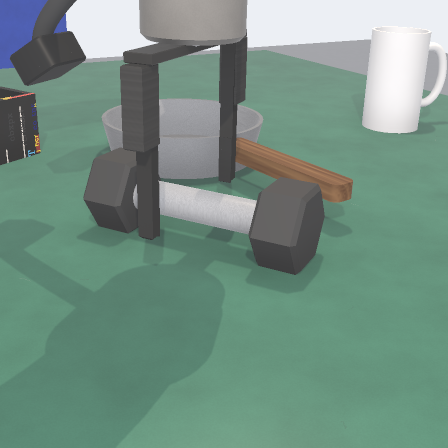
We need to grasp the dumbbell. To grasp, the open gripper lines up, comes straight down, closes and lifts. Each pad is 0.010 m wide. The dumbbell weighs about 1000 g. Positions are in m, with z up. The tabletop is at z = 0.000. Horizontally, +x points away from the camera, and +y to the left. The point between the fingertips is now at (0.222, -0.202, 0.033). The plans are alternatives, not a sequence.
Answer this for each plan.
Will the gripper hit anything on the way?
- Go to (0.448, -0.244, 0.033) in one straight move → Yes.
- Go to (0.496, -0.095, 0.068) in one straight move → Yes.
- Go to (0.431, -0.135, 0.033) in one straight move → Yes.
